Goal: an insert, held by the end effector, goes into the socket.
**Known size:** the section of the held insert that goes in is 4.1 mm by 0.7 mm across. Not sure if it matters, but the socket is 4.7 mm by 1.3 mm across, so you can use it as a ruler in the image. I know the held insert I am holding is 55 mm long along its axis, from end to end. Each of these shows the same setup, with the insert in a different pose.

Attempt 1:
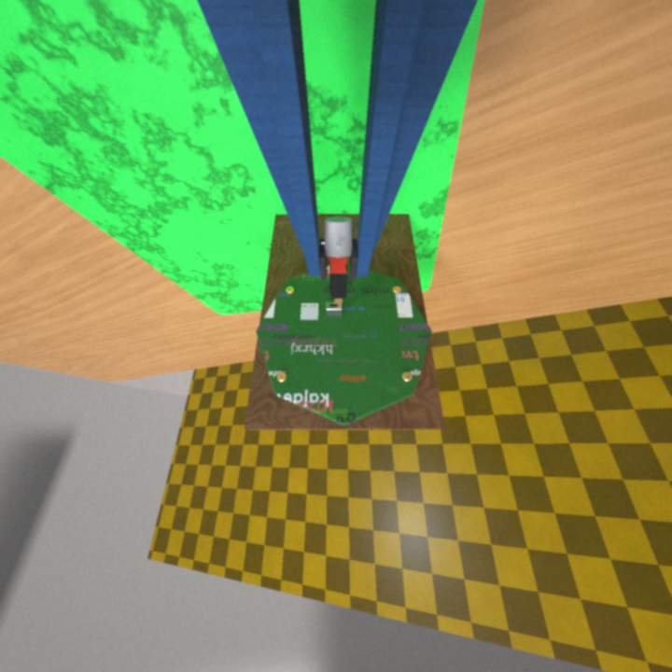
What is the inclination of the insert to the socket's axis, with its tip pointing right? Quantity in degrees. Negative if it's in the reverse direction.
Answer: 0.0

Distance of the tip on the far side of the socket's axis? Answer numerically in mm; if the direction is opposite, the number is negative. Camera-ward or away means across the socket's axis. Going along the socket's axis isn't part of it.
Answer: 1
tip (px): [338, 302]

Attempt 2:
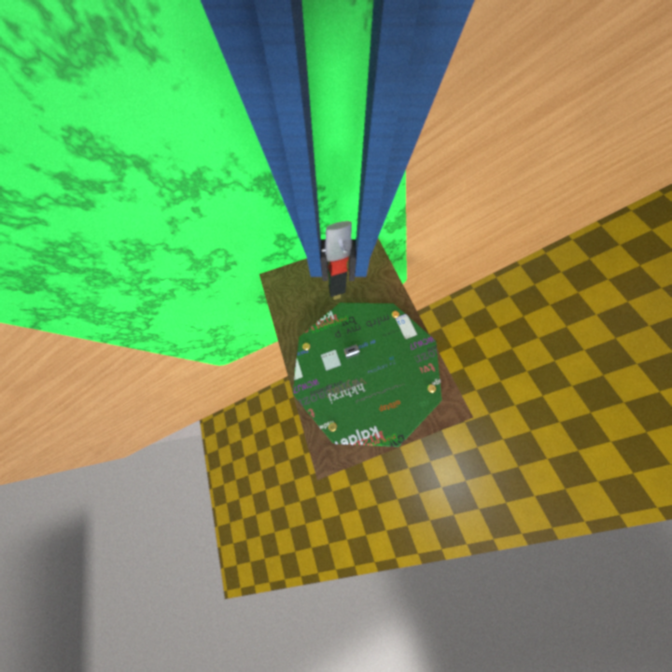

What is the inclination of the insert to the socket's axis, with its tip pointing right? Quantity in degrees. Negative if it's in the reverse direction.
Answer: -4.0

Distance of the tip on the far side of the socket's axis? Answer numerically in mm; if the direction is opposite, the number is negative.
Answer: 22
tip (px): [337, 298]

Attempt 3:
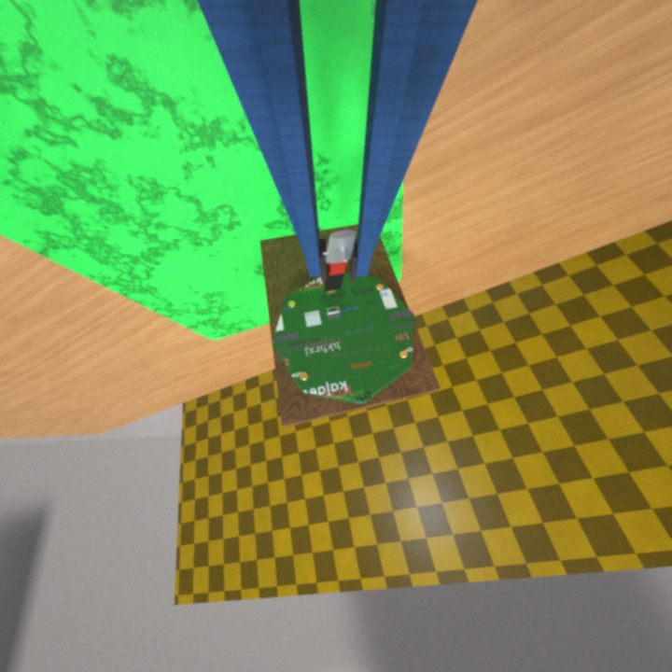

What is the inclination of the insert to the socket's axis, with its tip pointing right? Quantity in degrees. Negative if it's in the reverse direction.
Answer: -5.2

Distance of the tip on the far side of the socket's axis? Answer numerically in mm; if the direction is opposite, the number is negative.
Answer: -4
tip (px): [331, 292]

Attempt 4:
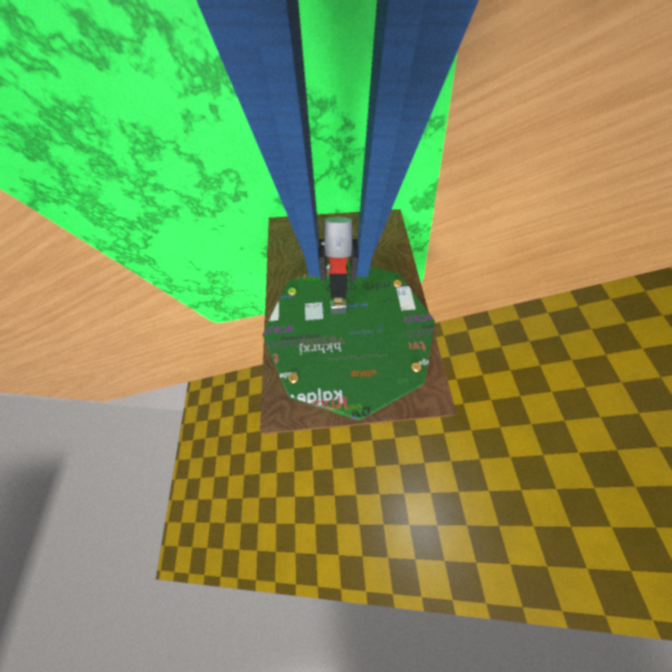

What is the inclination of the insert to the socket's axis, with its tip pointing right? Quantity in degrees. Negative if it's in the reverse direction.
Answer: -0.1

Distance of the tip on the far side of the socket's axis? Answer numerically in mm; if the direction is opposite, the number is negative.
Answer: 0
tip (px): [338, 302]

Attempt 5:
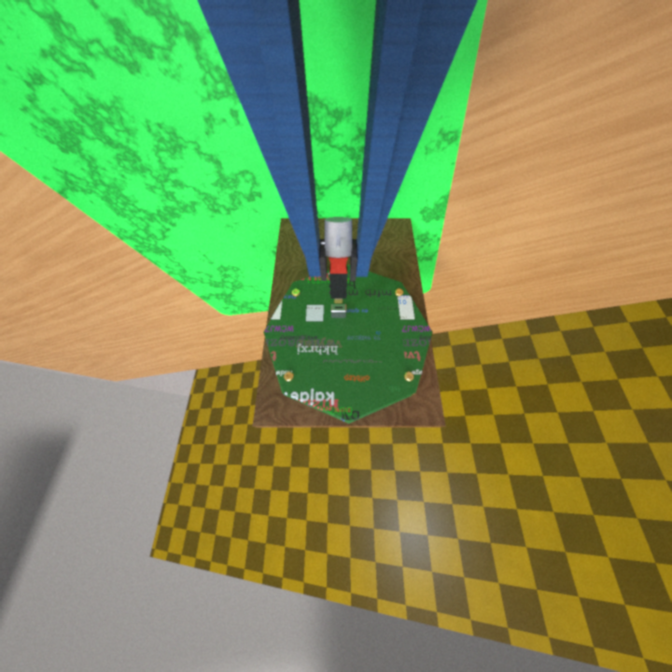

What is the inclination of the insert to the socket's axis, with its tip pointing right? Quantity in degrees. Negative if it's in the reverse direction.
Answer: 0.0

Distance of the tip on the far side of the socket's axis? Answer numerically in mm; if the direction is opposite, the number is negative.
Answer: 0
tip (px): [338, 302]

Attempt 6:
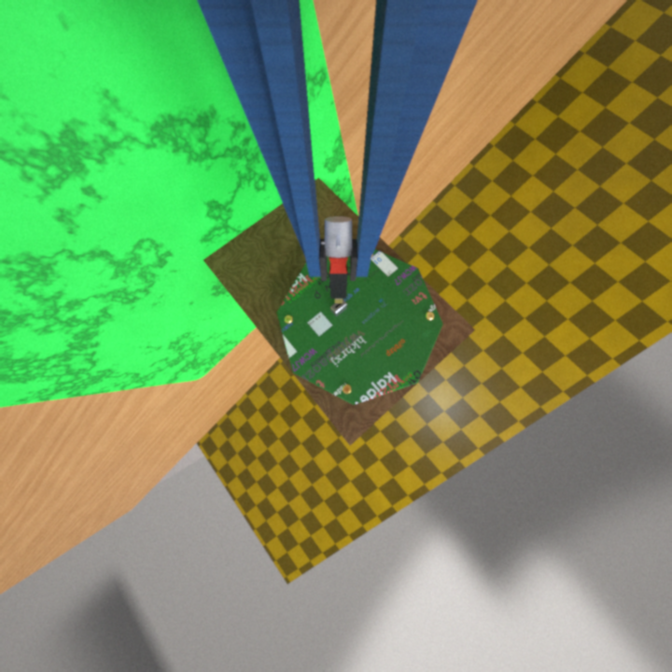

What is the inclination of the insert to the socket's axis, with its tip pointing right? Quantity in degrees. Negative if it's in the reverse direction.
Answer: -2.2

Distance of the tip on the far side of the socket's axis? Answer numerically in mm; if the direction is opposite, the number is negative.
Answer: 0
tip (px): [338, 302]
